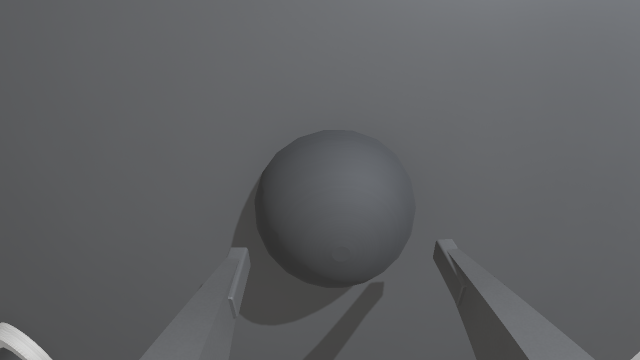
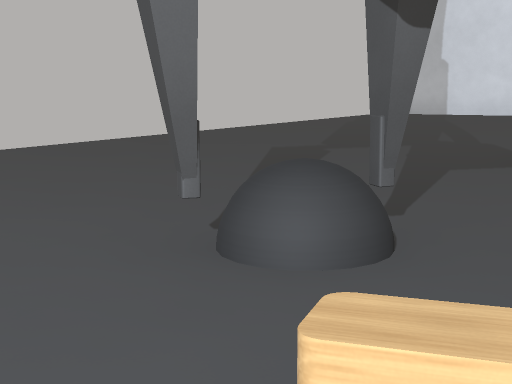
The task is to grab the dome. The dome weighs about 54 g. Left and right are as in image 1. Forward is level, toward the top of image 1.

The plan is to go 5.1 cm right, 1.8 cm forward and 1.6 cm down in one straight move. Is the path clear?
No
